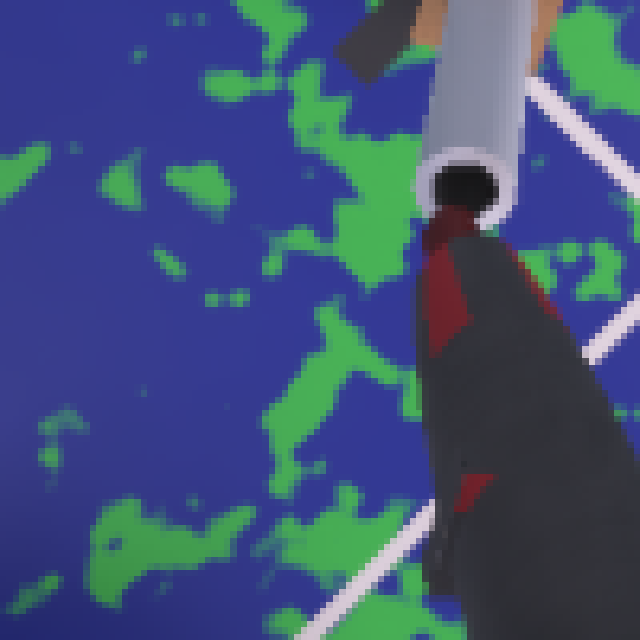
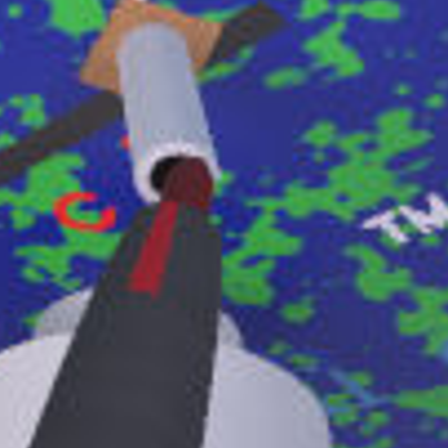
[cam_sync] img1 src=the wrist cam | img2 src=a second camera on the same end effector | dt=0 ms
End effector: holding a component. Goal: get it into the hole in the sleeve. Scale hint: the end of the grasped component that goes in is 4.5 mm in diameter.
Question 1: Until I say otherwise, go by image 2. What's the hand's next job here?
Swing the component's back end 21 deg to the right and 6 deg nearer to the camera, pivoting on its tip. Move the component 0.0019 m to the left and 0.0016 m further from the camera. Then push it straight in.
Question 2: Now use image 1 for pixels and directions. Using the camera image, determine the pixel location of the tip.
(445, 219)
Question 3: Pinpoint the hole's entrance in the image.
(465, 190)
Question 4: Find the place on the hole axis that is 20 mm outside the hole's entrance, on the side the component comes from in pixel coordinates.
(431, 424)
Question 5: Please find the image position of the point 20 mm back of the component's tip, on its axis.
(506, 398)
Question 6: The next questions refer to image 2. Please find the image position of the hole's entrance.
(176, 176)
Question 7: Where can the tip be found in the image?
(195, 165)
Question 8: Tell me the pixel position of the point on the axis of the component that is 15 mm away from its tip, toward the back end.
(159, 295)
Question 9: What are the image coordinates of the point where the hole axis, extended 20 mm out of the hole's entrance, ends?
(209, 337)
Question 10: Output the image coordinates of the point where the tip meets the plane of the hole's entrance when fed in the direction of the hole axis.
(194, 159)
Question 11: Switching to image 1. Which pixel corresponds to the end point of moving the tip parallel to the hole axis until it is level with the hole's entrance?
(446, 211)
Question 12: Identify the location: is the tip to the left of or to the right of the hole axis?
left
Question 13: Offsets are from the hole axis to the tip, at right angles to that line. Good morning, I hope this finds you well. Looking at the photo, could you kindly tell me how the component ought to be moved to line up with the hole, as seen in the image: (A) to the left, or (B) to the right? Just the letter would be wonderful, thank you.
B
